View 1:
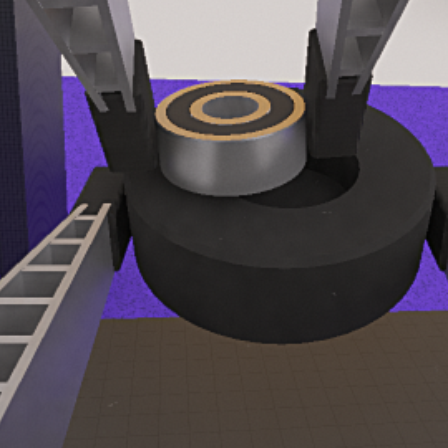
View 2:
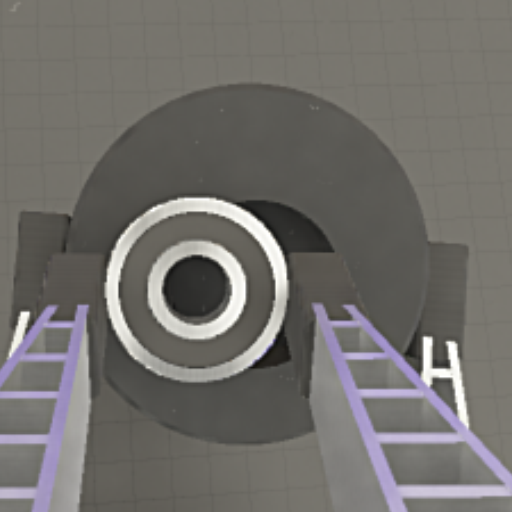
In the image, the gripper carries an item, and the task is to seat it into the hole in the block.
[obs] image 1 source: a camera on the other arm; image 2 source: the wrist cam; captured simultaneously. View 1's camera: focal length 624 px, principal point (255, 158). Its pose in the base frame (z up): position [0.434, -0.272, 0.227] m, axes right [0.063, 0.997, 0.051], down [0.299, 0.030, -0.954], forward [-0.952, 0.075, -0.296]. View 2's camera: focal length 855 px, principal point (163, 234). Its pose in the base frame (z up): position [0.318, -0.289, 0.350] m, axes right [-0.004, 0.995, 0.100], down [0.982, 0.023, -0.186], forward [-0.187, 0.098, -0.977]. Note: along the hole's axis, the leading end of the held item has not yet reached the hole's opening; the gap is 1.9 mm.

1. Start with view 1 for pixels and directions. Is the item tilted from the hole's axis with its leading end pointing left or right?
Right
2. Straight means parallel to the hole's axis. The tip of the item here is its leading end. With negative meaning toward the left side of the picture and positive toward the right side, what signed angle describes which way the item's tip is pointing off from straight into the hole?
+2°
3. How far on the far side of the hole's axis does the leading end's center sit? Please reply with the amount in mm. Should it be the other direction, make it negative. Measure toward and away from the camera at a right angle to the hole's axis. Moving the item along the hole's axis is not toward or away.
-0.8
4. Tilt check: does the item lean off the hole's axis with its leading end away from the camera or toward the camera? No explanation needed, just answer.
Toward
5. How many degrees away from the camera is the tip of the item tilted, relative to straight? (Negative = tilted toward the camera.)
-6°
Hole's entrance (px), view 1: (286, 162)
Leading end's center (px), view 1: (233, 157)
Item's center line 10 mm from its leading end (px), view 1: (231, 118)
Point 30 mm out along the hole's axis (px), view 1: (290, 44)
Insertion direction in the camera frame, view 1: [0.00, 0.83, 0.56]
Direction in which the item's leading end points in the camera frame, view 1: [0.04, 0.88, 0.48]
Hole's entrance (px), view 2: (255, 285)
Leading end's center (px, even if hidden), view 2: (194, 285)
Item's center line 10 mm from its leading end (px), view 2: (196, 288)
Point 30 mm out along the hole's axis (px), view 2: (280, 315)
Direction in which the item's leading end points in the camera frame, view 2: [0.00, 0.00, 1.00]
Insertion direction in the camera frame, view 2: [-0.03, -0.10, 0.99]
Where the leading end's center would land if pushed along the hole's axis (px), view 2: (193, 283)
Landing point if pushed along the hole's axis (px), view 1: (233, 164)
